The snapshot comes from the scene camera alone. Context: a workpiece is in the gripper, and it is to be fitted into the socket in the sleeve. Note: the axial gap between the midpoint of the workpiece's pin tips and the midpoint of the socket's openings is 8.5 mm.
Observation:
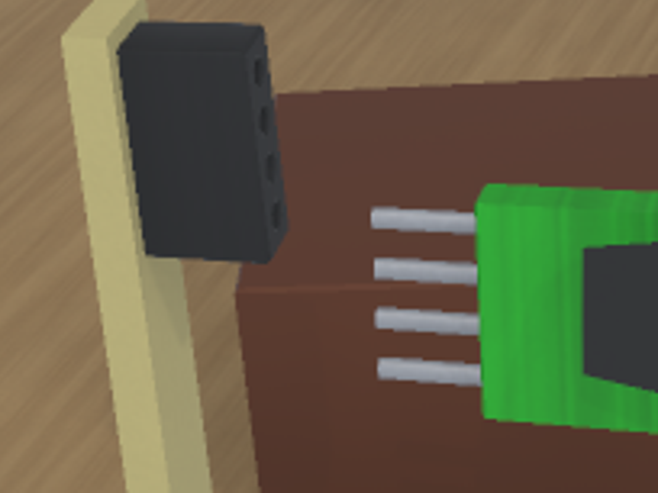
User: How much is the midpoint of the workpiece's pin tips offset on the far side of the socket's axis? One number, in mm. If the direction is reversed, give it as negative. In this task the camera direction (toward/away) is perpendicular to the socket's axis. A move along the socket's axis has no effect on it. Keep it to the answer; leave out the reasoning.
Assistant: 10.3

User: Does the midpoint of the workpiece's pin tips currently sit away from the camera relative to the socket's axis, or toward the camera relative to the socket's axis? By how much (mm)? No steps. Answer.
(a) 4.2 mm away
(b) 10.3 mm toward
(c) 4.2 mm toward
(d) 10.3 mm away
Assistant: d

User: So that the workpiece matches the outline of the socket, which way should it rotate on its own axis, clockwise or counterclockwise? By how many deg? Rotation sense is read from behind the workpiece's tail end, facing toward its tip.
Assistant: counterclockwise, 9.6°

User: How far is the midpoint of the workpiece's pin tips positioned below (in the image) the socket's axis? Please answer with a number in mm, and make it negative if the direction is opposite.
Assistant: 13.6

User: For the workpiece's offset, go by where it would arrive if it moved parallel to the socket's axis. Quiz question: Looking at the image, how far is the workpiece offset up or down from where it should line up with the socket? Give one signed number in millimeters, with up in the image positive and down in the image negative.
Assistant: -13.6 mm

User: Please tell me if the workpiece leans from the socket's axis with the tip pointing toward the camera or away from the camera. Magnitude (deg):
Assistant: toward, 2.7°

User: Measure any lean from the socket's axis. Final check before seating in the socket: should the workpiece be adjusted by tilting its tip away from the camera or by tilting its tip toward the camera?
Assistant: It should be adjusted by tilting its tip 2.7° away from the camera.

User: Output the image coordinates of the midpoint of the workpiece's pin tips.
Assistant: (376, 292)

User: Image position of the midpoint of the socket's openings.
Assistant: (267, 144)

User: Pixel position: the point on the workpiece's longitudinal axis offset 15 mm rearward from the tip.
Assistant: (531, 303)

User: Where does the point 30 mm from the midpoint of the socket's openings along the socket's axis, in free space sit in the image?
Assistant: (580, 158)

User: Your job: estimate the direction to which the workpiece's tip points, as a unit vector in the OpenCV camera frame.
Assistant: [-0.94, 0.02, 0.34]

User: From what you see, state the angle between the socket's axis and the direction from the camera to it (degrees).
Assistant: 72.6°

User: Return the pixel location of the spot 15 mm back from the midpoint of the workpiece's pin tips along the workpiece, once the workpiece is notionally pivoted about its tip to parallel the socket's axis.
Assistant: (529, 303)

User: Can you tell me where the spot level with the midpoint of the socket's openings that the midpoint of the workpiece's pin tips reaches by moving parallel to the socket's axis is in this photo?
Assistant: (293, 287)

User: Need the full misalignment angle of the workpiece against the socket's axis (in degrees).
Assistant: 2.7°
